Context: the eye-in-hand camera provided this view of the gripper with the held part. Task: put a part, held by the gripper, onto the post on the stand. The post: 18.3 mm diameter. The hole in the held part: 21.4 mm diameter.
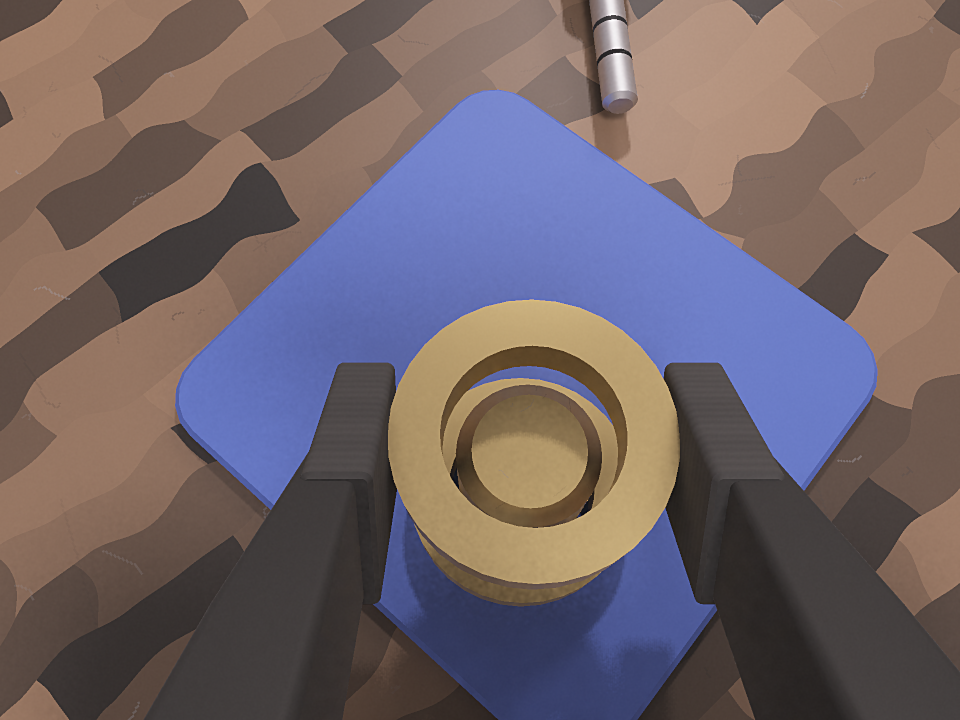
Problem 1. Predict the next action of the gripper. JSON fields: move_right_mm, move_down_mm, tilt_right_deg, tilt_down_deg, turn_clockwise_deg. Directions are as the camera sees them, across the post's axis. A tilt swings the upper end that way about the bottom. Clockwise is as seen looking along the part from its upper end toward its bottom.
{"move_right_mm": 0.0, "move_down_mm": -0.1, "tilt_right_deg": 0, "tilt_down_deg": 0, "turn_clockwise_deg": 0}
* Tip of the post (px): (529, 450)
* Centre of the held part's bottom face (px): (530, 448)
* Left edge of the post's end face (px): (471, 450)
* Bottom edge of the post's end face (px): (531, 508)
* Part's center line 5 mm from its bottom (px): (532, 438)
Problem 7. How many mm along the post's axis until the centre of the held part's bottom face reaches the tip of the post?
Hard to tell from nearly end-on: probably 0 to 4 mm. A look from the side would help.
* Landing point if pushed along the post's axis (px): (529, 451)
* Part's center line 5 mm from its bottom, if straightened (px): (532, 438)
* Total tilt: 0 degrees
